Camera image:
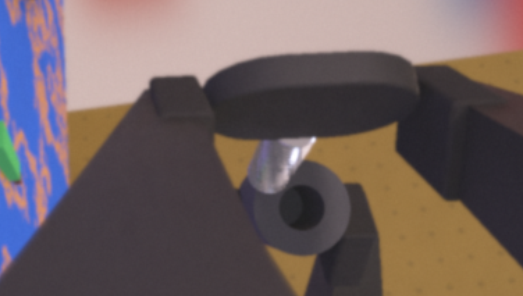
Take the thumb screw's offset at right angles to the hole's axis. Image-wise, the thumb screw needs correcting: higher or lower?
Lower
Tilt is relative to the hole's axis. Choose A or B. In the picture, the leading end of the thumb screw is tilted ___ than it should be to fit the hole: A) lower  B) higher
A
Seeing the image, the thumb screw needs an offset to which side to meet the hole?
The right
